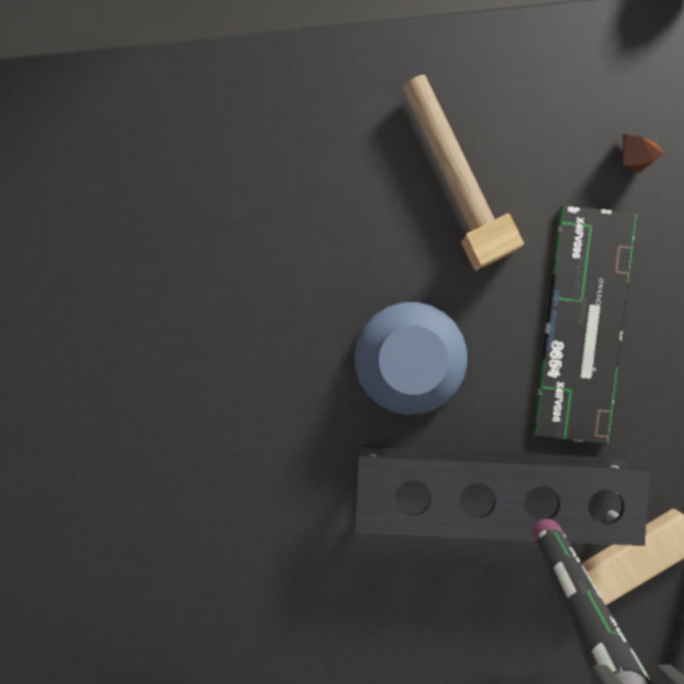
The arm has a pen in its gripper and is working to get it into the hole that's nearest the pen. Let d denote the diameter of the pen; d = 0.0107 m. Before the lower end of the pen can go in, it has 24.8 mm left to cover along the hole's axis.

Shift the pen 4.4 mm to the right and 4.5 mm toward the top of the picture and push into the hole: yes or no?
No. Tilt the pen's back end 5 deg to the right, pivoting on its leading end. Then make that move, and push it straight in.
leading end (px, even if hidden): [546, 532]
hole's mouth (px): [542, 504]
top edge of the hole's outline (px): [542, 486]
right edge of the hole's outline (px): [560, 504]
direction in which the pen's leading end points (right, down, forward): [0.10, -0.05, 0.99]
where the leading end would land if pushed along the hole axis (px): [531, 515]
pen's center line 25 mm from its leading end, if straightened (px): [565, 554]
